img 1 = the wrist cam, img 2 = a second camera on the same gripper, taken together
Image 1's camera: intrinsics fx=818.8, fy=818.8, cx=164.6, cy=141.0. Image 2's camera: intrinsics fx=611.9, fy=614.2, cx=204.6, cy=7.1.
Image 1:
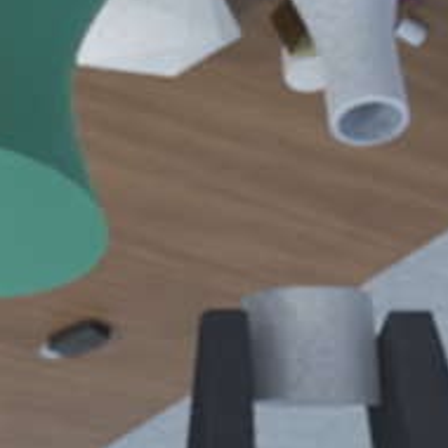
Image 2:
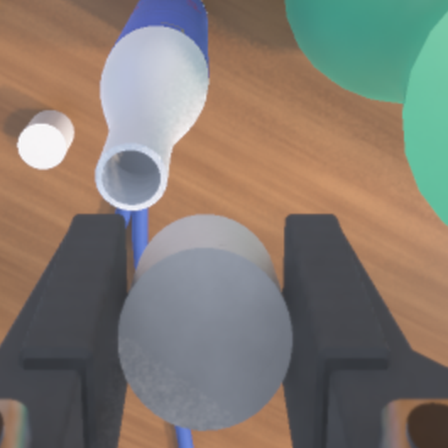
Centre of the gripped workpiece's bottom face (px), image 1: x=306, y=297
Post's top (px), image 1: x=369, y=122
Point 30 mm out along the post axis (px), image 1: x=401, y=299
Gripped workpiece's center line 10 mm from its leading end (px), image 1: x=311, y=374
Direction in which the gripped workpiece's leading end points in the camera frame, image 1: [0.00, -0.93, 0.36]
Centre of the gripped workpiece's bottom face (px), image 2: x=205, y=287
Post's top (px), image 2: x=131, y=177
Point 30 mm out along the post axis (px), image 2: x=101, y=297
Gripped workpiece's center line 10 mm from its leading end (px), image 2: x=205, y=322
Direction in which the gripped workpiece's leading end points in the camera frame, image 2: [0.00, 0.09, 1.00]
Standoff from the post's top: 29.3 mm
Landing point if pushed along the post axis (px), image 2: x=205, y=173
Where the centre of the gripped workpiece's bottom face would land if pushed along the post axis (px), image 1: x=289, y=125

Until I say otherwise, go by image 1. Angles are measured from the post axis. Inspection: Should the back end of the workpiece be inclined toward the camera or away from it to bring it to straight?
The back end should be inclined 16° toward the camera.

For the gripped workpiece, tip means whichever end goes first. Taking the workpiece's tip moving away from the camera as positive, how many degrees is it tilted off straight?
-16°

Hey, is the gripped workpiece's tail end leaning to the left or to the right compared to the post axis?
Left

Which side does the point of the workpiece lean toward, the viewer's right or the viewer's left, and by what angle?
The viewer's right, 3°
